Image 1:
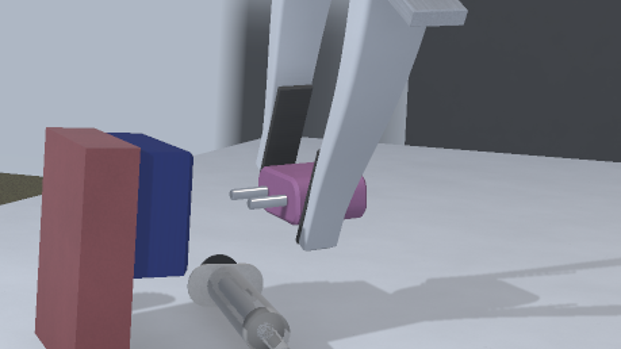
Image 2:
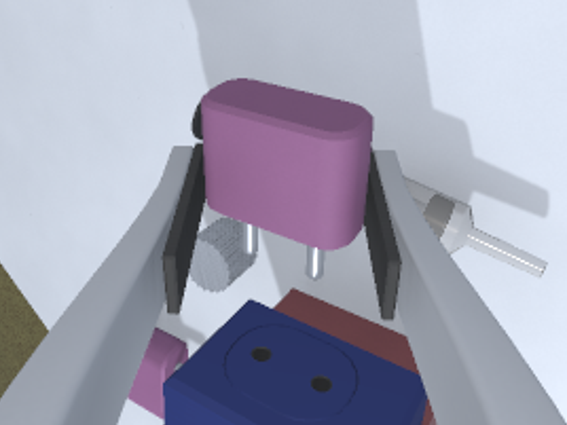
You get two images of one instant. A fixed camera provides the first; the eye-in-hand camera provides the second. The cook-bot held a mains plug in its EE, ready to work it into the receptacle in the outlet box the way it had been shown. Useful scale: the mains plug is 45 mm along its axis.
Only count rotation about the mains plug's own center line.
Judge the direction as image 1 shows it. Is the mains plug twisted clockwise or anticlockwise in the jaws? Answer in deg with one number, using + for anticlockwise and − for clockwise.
+29
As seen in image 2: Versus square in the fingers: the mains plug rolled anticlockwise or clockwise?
Clockwise
